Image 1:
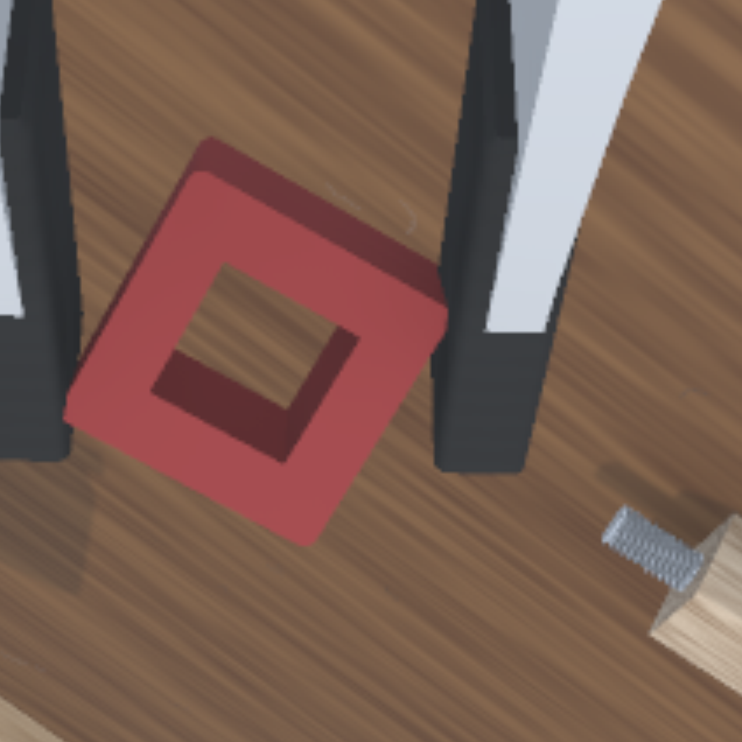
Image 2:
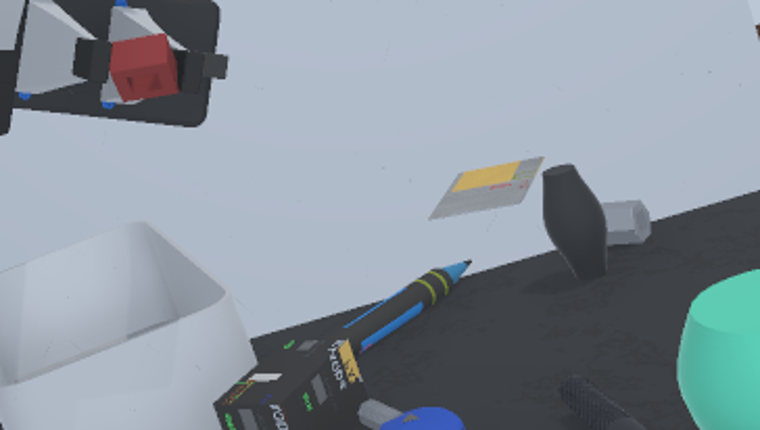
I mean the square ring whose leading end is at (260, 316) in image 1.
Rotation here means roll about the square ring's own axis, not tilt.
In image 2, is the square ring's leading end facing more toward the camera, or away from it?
toward

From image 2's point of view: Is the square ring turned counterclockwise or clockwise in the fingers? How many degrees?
counterclockwise, 28°

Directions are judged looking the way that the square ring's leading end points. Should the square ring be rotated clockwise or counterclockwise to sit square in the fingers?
counterclockwise

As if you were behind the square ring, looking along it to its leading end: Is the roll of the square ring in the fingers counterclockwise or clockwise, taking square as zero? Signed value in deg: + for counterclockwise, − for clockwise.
-28

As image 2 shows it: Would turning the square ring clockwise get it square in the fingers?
yes
